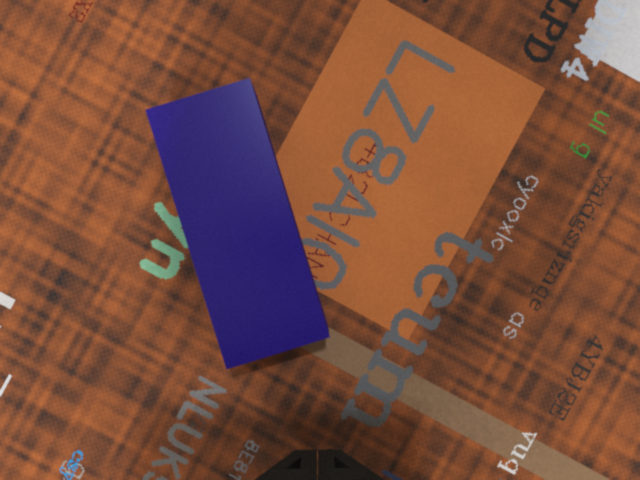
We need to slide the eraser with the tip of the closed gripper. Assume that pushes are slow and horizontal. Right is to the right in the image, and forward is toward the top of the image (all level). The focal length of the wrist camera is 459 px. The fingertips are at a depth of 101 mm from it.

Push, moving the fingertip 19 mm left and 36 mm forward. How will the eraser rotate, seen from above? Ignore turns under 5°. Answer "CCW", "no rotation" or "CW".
CW

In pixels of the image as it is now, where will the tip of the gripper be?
[228, 303]

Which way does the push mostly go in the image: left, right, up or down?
up

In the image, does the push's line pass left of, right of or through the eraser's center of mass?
Left of it

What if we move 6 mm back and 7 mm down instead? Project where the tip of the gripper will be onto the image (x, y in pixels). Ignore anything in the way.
[317, 476]

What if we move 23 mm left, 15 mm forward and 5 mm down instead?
[216, 394]
